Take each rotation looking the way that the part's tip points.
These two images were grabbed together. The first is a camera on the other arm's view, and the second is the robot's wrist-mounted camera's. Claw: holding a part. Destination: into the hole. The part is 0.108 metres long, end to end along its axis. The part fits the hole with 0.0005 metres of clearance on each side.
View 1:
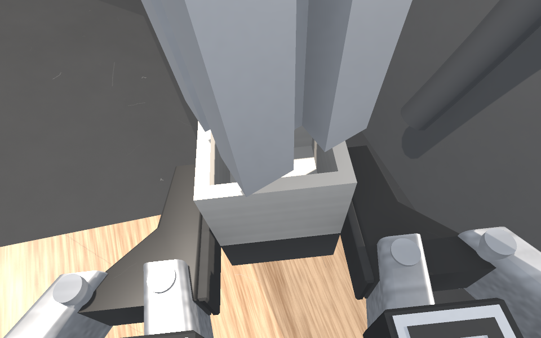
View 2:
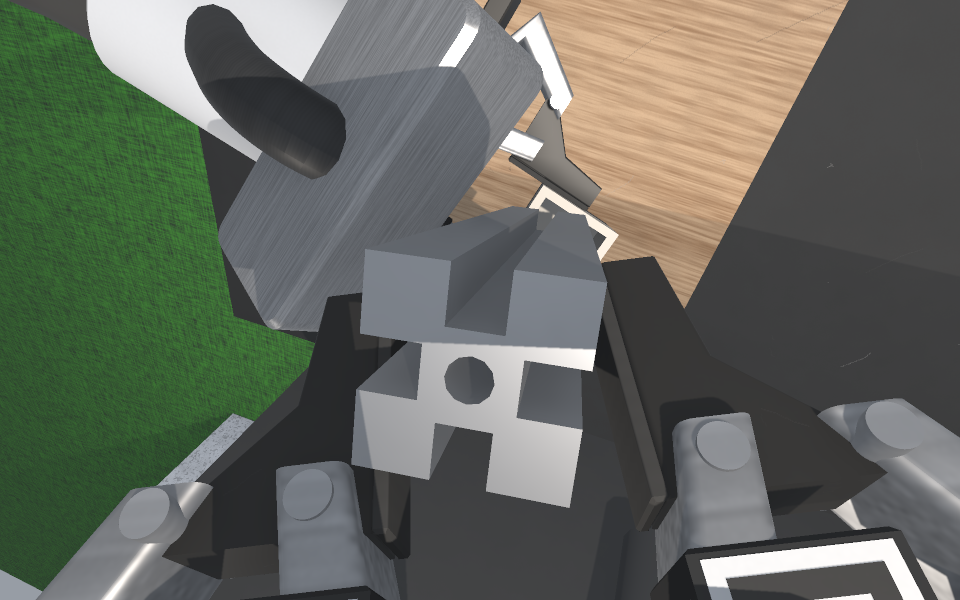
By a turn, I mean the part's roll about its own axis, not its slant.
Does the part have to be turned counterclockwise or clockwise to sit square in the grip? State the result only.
Counterclockwise
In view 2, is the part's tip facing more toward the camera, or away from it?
Away
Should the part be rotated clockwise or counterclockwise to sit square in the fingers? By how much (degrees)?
Counterclockwise, 14°
